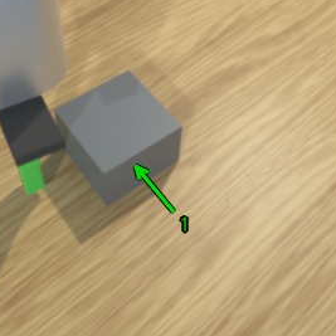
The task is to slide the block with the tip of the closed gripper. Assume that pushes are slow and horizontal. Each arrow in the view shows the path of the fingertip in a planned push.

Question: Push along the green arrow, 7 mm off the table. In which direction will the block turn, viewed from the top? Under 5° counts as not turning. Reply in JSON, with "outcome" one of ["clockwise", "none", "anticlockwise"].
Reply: {"outcome": "none"}
